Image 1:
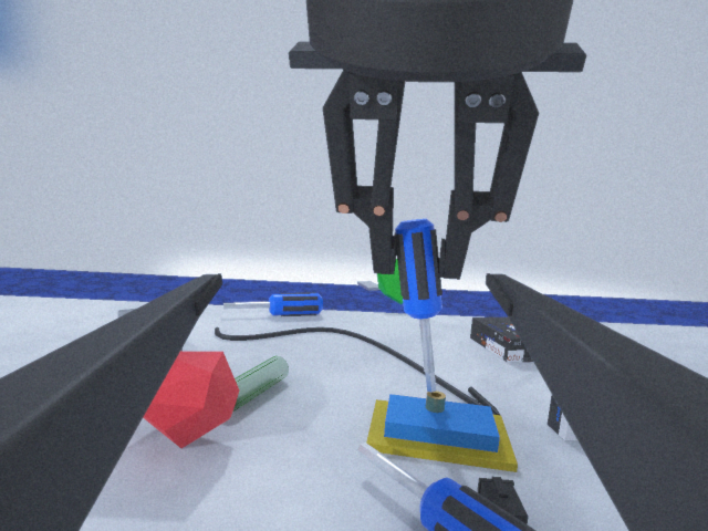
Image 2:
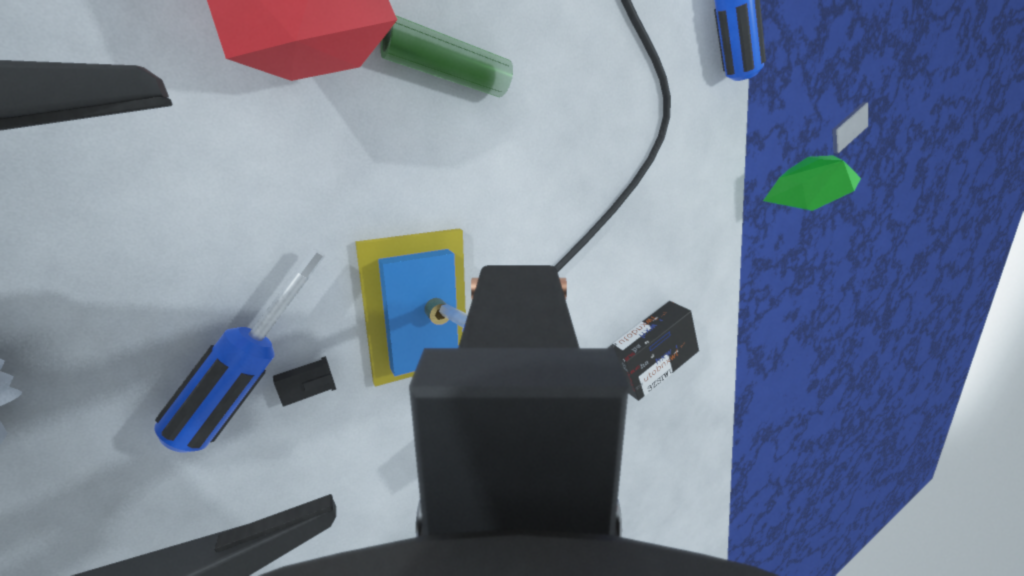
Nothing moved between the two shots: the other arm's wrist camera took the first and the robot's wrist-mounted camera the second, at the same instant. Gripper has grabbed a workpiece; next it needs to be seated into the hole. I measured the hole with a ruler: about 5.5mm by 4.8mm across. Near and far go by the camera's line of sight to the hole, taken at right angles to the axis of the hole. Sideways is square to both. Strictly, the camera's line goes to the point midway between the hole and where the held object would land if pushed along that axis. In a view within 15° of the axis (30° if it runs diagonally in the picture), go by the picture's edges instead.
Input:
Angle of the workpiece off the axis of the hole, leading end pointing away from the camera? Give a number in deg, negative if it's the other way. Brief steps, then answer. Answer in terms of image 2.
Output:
If it were straight, the workpiece would be seen about 31° from end-on
It's seen about 23° from end-on
Its back end leans 31 - 23 = 8° towards the camera, so its leading end points away from the camera
So: 8
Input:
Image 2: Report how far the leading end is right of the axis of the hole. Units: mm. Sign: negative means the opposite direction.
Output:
2.4
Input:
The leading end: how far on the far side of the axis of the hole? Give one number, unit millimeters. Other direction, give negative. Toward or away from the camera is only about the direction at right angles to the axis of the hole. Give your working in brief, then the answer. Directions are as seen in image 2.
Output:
Image 2: leading end at x=444, y=309, hole at x=440, y=314
Image 1: leading end at x=431, y=390, hole at x=436, y=394
Let g be the gap along the axis, d the offset away from image 2's camera, and s the offset to the right in image 2
s ≈ 2.4 mm
In image 2 it looks -0.3 mm out along the axis: 0.52 g + 0.86 d - 0.01 s = -0.3
In image 1 it looks 1.7 mm out along the axis: 0.91 g + 0.26 d + 0.32 s = 1.7
Solving: g = 1.3 mm, d = -1.1 mm
So: -1.1
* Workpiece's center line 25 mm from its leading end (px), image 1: x=426, y=341
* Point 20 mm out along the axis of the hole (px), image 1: x=440, y=355
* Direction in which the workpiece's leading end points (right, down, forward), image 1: [0.12, 0.98, 0.14]
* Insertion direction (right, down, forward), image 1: [-0.07, 0.98, 0.17]
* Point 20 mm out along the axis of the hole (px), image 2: x=459, y=334
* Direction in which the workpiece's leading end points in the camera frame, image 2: [-0.48, -0.14, 0.86]
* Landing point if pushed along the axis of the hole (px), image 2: x=443, y=308
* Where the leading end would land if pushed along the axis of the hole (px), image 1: x=431, y=393
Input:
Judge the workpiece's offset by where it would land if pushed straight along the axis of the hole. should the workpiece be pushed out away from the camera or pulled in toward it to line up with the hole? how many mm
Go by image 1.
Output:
pulled in toward the camera, 1.2 mm
